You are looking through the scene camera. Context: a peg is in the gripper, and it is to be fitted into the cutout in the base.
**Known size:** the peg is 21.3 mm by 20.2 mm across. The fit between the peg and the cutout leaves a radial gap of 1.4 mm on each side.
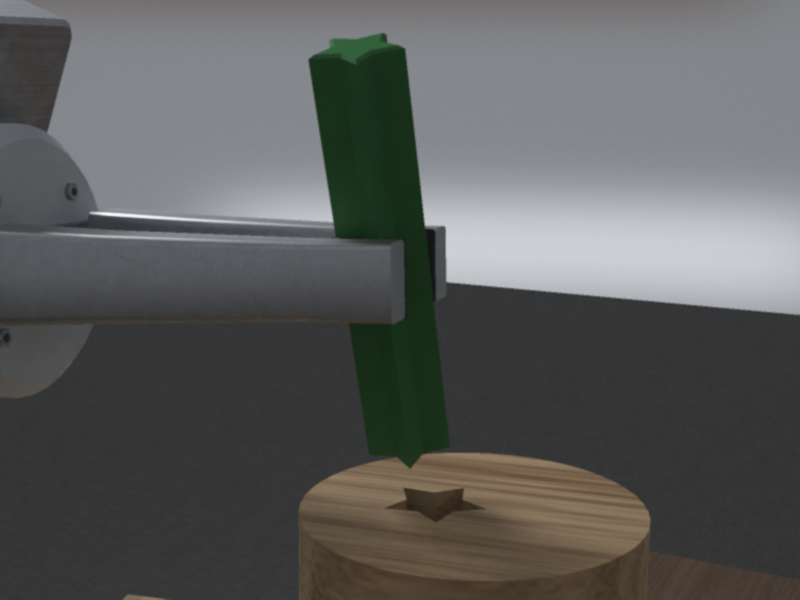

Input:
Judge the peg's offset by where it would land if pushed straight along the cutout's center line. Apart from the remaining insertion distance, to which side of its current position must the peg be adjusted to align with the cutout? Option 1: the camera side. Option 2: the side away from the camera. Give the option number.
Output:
1
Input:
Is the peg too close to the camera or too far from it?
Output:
Too far
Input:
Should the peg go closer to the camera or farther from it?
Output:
Closer
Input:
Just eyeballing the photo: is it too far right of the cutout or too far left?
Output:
It's too far left.
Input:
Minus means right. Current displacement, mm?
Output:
7 mm
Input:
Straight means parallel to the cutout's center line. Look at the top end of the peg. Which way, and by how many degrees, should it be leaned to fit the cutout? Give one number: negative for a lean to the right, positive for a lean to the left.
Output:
-6°
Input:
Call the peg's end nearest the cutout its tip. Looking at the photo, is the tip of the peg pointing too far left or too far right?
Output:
It's pointing too far right.
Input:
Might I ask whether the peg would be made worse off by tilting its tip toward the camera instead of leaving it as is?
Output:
No
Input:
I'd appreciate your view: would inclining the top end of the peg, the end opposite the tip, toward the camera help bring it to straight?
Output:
No
